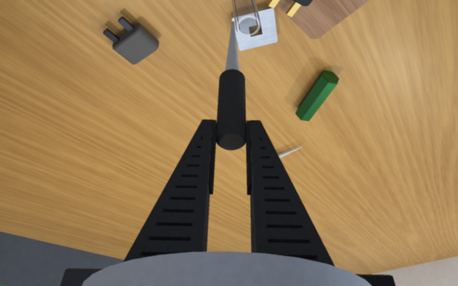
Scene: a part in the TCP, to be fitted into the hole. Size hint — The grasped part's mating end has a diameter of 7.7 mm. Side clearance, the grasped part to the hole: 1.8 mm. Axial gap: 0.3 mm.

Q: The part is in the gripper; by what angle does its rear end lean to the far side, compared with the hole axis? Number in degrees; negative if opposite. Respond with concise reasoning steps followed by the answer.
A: If it were straight, the part would be seen about 35° from end-on
It's seen about 29° from end-on
Its rear end leans 35 - 29 = 6° to the near side, so its tip points to the far side
So: -6
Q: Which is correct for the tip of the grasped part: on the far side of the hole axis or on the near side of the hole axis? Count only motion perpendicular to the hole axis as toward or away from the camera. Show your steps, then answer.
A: Tip at (233, 22), hole at (248, 26)
Gap along the axis ≈ 0.3 mm
Pushed straight in, it lands at (233, 21)
Its miss has a component of 7.3 px to the near side
Scale that way ≈ 1.49 px/mm
Offset = 7.3 / 1.49 = 4.9 mm
So: Near side
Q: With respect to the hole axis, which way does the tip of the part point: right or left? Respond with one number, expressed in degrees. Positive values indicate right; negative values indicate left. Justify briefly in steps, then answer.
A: Tip at (233, 22)
50 mm back along its center line: (232, 77)
If it were straight, that would be at (243, 85)
The difference has a component of 9.0 px left
At about 2.09 px/mm, that's 9.0 / 2.09 = 4.3 mm
Its rear end leans asin(4.3 / 50) = 5° that way, so its tip points right
So: 5
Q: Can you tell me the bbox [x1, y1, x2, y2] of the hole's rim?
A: [238, 17, 257, 34]
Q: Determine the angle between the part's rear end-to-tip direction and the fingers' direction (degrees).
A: 0 degrees
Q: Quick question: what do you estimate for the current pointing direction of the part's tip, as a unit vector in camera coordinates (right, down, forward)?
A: [0.02, -0.76, 0.65]
